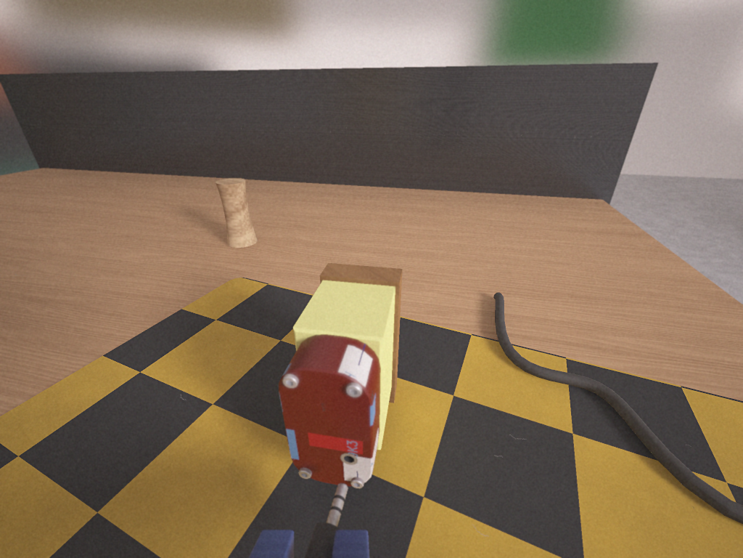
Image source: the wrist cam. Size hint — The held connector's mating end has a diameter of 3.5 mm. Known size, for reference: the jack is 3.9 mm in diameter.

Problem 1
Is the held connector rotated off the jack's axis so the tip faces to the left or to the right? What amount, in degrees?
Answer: Right, 2°

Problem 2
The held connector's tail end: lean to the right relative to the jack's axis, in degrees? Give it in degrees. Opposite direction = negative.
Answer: -2

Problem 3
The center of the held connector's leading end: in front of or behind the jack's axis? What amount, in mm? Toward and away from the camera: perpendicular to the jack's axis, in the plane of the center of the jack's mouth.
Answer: Behind, 2.0 mm

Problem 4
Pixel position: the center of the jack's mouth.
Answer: (349, 459)

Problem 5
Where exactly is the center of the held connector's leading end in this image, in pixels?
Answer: (343, 485)

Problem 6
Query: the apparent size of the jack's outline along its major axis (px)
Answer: 11 px

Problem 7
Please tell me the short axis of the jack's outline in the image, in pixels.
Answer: 7 px

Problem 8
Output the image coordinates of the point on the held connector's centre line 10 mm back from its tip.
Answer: (333, 517)

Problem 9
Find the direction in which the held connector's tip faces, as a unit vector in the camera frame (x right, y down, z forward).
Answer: [0.22, -0.46, 0.86]

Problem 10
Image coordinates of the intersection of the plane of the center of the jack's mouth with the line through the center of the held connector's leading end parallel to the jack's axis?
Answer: (348, 462)

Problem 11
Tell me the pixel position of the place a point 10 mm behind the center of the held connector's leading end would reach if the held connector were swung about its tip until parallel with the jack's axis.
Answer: (335, 517)

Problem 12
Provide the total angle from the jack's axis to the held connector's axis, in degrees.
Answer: 2°
